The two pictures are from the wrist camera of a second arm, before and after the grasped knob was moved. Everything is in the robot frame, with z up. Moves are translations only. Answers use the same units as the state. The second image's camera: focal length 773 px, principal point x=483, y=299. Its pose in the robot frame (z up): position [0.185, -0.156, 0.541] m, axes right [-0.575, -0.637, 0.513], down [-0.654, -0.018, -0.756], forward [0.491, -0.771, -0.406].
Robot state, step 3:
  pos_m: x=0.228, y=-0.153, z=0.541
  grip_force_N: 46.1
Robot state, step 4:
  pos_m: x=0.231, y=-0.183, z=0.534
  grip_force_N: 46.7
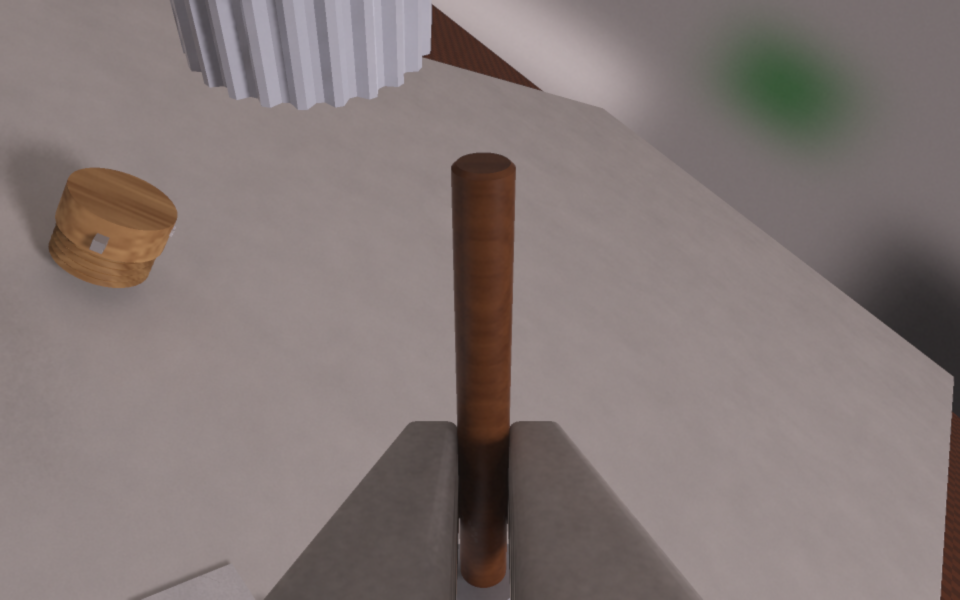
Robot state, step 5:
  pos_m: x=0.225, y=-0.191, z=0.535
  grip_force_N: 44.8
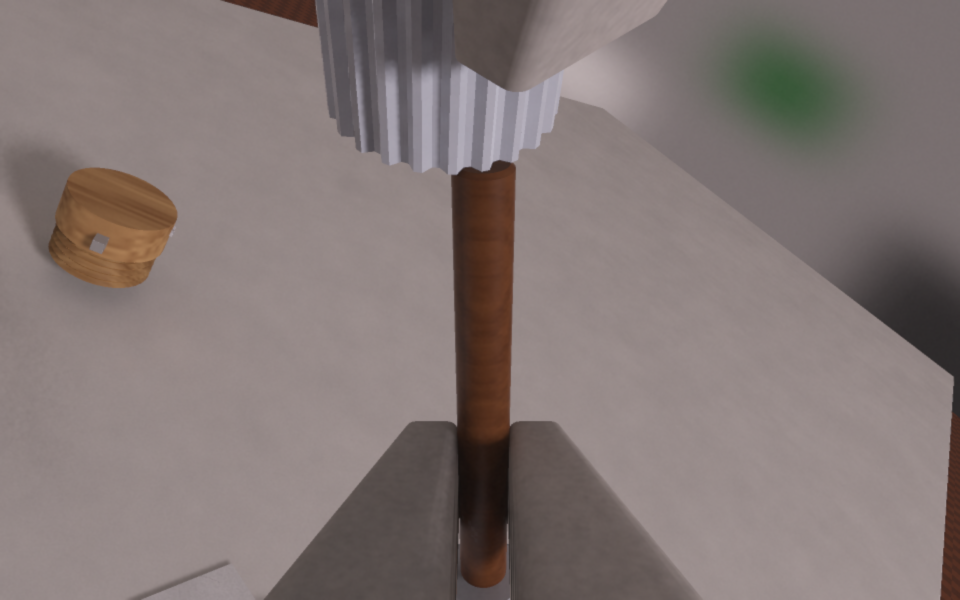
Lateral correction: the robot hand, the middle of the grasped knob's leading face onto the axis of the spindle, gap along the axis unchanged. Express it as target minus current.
x=-0.002, y=-0.002, z=0.002
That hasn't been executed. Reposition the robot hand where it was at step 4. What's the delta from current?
x=0.006, y=0.008, z=-0.001
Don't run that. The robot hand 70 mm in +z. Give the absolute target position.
x=0.225, y=-0.191, z=0.605
